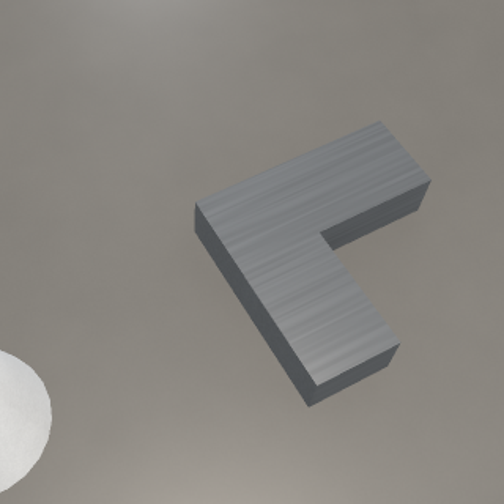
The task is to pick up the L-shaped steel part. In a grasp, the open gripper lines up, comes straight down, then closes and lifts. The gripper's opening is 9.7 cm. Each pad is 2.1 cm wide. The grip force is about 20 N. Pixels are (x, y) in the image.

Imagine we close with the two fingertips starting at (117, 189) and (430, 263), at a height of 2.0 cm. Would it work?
No
